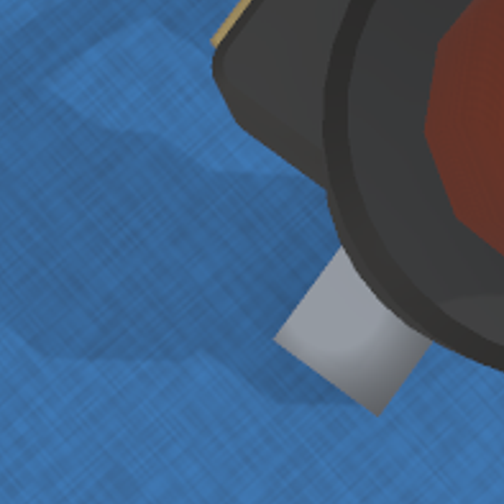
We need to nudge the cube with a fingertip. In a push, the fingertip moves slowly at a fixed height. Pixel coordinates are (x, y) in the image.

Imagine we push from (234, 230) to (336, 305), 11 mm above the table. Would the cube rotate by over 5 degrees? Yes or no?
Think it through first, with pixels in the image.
In the image, it goes mostly right.
The center of mass is at (361, 323).
The push's line passes through the center of mass.
Pushing right, through the center of mass, slides it with almost no turn.
Answer: No
